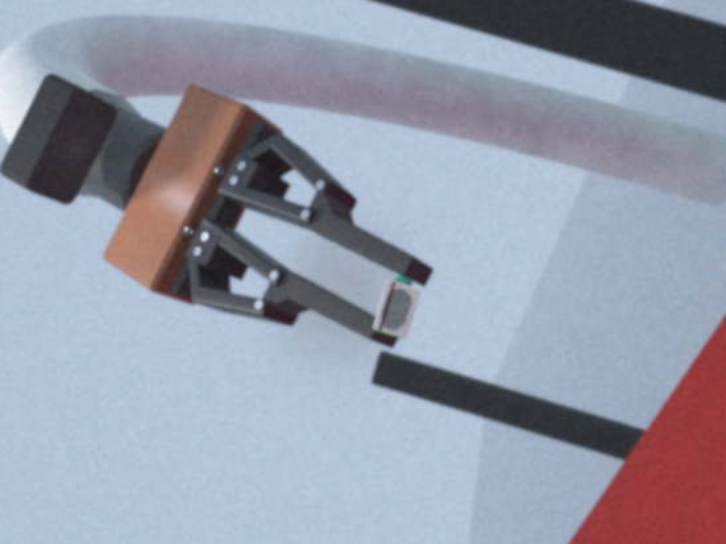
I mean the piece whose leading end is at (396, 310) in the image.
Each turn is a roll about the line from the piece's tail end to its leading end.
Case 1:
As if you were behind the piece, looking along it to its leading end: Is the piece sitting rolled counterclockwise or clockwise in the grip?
Clockwise
